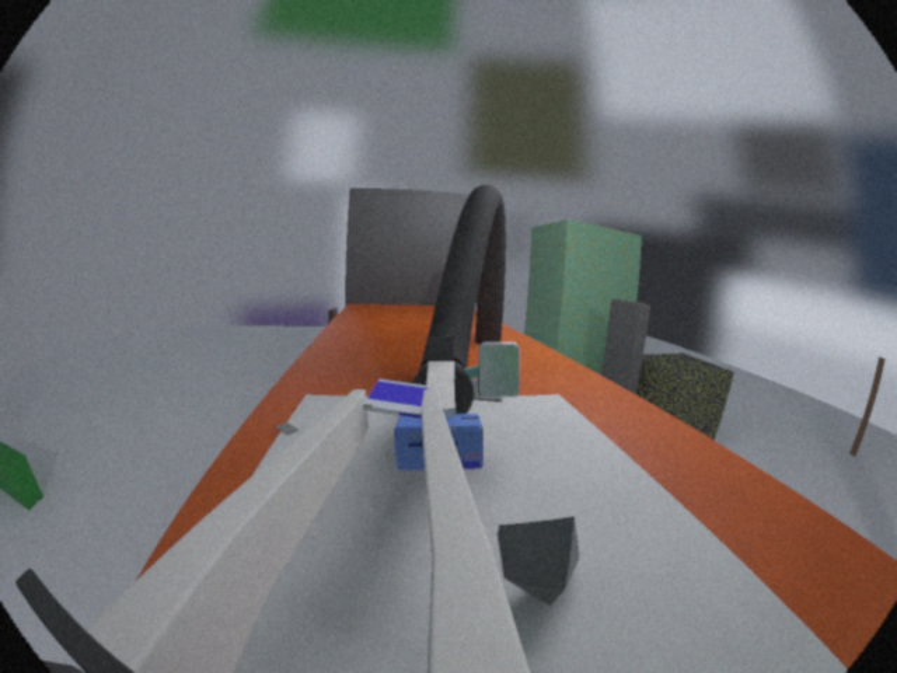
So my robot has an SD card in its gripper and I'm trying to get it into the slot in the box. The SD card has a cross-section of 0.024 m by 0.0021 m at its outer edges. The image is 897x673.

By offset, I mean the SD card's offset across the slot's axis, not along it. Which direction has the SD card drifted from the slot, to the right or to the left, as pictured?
It has drifted to the left.
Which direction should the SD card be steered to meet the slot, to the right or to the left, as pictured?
It should be steered to the right.
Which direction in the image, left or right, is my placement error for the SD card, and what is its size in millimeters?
Left, 20.6 mm
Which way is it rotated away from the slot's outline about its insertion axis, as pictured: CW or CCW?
CW
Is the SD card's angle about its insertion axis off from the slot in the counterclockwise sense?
No.
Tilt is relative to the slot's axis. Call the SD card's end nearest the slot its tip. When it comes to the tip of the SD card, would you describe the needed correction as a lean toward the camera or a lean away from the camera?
Away
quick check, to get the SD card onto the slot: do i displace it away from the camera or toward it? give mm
away from the camera, 26.8 mm
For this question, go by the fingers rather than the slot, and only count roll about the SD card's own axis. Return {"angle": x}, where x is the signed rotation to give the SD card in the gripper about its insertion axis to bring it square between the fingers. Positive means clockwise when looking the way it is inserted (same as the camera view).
{"angle": -8.9}
